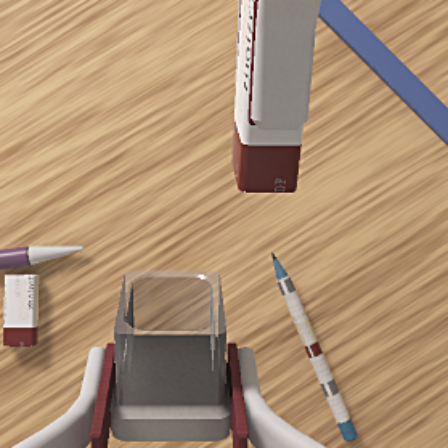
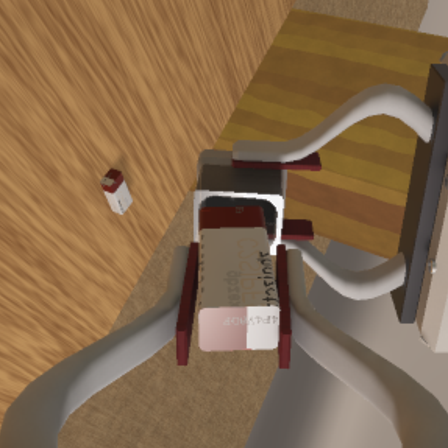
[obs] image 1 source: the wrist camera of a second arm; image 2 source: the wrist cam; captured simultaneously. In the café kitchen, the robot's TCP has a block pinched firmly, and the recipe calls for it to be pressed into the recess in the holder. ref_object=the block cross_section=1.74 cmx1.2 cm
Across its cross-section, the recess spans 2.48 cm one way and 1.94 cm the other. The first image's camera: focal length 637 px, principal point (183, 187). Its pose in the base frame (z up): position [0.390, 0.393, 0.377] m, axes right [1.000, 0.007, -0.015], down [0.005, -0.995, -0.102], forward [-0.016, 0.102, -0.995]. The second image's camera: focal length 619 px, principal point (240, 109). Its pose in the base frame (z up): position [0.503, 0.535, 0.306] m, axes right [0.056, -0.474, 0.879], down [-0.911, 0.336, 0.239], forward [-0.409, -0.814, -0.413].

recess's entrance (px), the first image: (171, 299)
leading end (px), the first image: (262, 174)
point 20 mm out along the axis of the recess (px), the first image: (170, 218)
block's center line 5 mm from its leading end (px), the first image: (264, 153)
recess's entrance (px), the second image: (237, 223)
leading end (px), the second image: (230, 225)
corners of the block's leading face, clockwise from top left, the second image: (198, 207), (263, 205), (262, 242), (199, 244)
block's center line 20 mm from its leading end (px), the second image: (234, 271)
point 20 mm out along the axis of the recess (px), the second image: (233, 261)
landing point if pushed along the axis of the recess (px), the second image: (237, 171)
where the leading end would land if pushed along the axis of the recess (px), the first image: (257, 298)
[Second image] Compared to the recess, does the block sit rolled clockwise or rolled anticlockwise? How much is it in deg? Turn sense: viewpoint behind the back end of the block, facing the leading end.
2° anticlockwise
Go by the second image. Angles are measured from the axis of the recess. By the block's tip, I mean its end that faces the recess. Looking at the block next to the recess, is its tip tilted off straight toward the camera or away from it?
Its tip is tilted off away from the camera.
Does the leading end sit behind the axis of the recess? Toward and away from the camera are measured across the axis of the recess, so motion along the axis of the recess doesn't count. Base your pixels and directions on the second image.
no
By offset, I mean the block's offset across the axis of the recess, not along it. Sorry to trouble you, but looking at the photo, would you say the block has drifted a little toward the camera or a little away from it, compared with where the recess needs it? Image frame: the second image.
toward
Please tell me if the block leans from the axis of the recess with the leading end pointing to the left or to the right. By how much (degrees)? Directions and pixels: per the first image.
2° left
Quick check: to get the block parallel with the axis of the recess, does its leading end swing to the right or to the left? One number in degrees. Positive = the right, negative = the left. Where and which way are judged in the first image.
+2
